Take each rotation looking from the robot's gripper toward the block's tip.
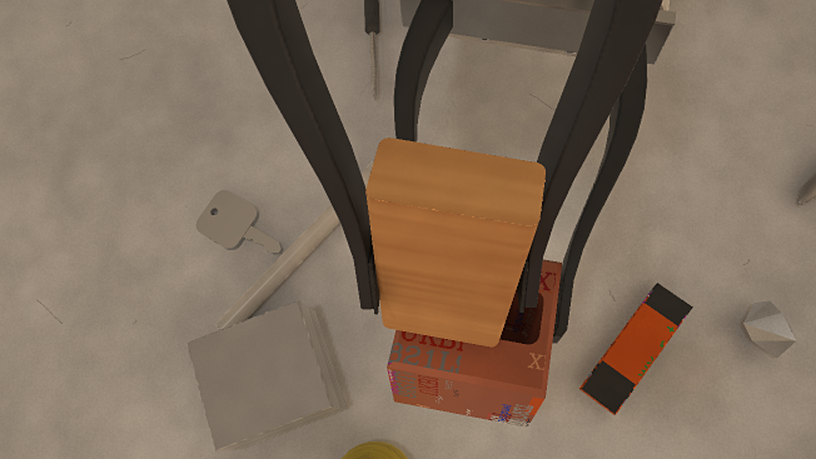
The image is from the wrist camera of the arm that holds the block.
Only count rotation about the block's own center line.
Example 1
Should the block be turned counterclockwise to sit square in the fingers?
yes
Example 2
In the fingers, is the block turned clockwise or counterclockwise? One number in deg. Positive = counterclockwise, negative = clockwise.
-11
